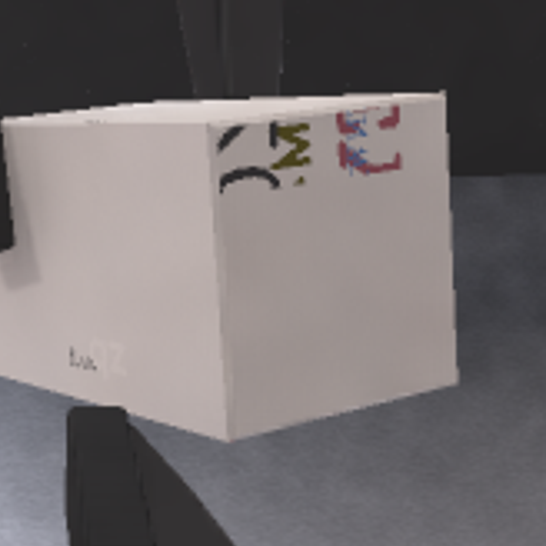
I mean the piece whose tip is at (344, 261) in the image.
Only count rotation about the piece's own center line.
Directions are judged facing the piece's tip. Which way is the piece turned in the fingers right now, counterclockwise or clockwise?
Counterclockwise
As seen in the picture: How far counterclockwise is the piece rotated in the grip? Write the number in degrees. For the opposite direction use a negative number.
6.1
